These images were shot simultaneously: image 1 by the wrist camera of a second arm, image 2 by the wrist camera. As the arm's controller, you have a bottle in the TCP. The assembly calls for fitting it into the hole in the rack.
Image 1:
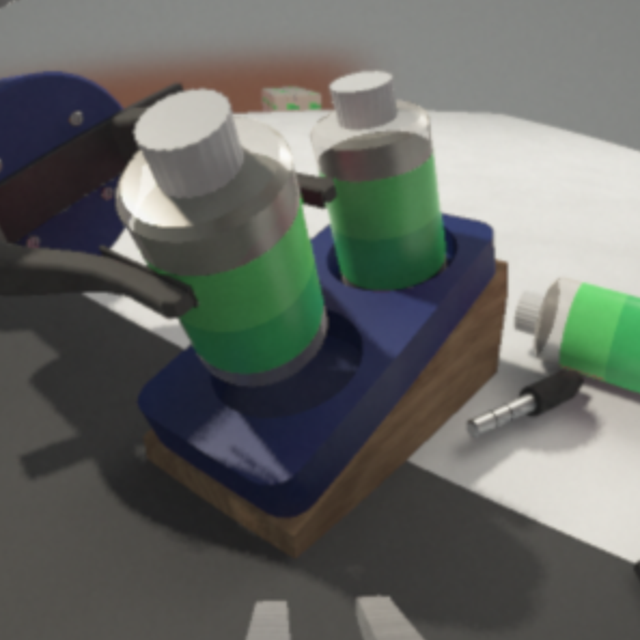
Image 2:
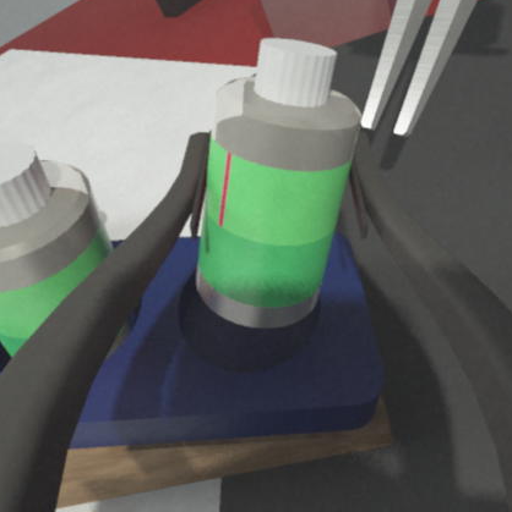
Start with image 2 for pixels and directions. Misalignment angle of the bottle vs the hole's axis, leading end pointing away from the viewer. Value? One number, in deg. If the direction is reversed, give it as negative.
-13

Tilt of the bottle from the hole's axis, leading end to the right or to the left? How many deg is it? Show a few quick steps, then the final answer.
Leading end at [257, 286]
50 mm back along its center line: [283, 133]
If it were straight, that would be at [249, 155]
The difference has a component of 38.2 px to the right
At about 4.07 px/mm, that's 38.2 / 4.07 = 9.4 mm
Its back end leans asin(9.4 / 50) = 11° that way, so its leading end points to the left
Answer: Left, 11 degrees

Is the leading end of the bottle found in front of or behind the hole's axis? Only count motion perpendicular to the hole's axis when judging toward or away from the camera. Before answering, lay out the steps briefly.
Image 2: leading end at [257, 286], hole at [249, 301]
Image 1: leading end at [261, 330], hole at [285, 357]
Let g be the gap along the axis, d the offset away from image 2's camera, and s the offset to the right in image 2
s ≈ 2.7 mm
In image 2 it looks 4.0 mm out along the axis: 0.56 g + 0.83 d - 0.01 s = 4.0
In image 1 it looks 9.1 mm out along the axis: 0.75 g - 0.51 d - 0.42 s = 9.1
Solving: g = 11.6 mm, d = -3.0 mm
Answer: In front
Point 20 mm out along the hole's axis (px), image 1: [267, 303]
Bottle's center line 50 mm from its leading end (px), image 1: [212, 202]
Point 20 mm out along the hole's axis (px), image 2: [246, 261]
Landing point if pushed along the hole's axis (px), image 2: [258, 308]
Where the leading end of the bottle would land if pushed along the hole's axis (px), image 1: [271, 360]

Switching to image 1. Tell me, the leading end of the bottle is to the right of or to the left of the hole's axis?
Left

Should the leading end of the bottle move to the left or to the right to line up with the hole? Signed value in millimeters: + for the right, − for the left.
3.9
